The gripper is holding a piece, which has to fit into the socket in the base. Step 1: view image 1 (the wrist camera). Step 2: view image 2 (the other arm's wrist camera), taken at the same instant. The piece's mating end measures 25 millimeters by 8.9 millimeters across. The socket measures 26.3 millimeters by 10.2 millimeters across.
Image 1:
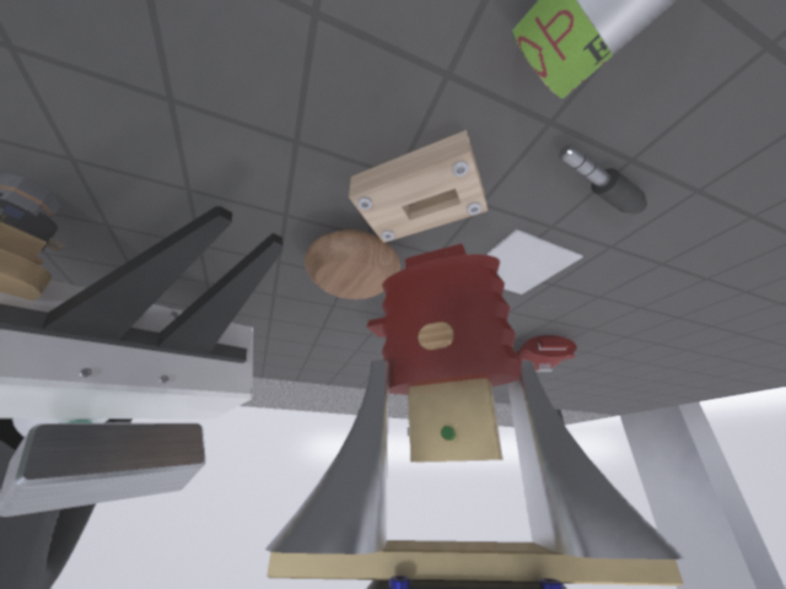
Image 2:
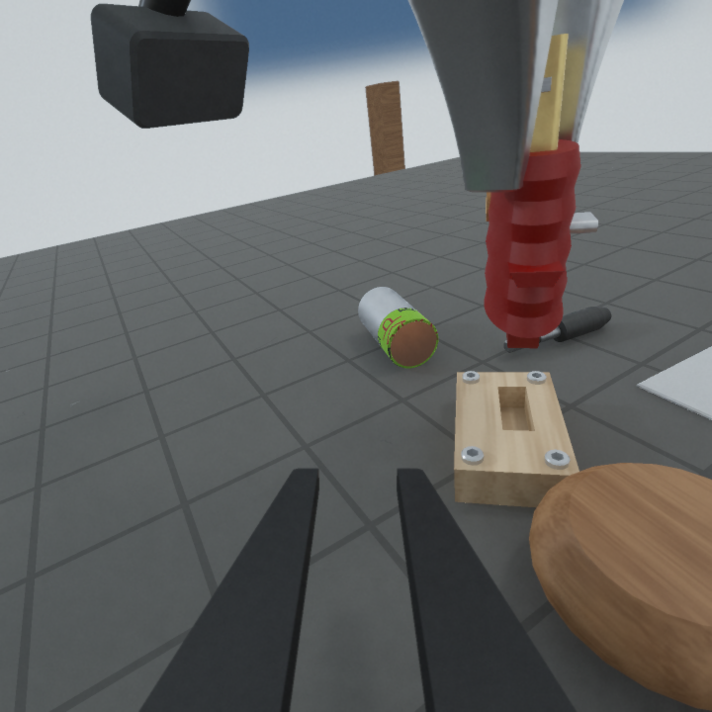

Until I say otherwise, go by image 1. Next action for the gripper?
It's lined up and straight, so slide it straight in.
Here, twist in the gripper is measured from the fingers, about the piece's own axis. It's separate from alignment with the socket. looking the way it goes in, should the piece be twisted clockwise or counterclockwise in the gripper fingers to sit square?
clockwise
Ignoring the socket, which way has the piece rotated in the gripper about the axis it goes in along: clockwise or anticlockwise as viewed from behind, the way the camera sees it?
anticlockwise
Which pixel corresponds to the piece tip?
x=436, y=256
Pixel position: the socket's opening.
x=431, y=205
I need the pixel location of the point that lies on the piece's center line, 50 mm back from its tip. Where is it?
x=447, y=372
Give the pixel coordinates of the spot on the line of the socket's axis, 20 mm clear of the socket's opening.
x=433, y=237
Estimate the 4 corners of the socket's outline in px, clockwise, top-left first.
x=401, y=206, x=455, y=188, x=461, y=203, x=409, y=220
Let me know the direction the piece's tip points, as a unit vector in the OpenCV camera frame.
[-0.01, -0.87, 0.50]
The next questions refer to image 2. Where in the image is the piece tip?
x=519, y=331
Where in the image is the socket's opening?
x=515, y=407
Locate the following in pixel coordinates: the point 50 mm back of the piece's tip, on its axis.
x=531, y=165
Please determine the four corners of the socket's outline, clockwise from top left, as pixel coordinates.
x=497, y=386, x=525, y=386, x=535, y=431, x=502, y=430
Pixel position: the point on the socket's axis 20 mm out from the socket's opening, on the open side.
x=517, y=358
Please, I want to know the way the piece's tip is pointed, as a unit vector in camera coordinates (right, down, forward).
[0.11, 0.87, 0.47]
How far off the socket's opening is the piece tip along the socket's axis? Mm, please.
30 mm
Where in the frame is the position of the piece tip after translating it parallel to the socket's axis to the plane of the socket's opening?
x=515, y=406
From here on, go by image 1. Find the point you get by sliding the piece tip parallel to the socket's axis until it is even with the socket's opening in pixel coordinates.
x=432, y=205
